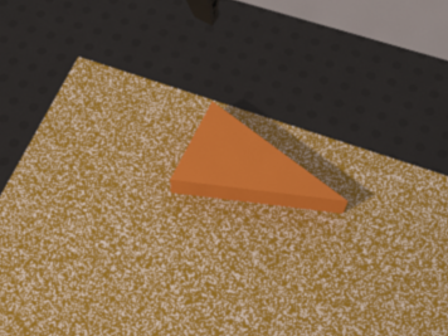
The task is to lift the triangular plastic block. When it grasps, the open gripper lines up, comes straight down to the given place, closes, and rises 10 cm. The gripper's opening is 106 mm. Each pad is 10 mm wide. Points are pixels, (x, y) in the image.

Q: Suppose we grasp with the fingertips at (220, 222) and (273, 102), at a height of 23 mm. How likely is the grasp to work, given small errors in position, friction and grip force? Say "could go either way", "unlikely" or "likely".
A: unlikely
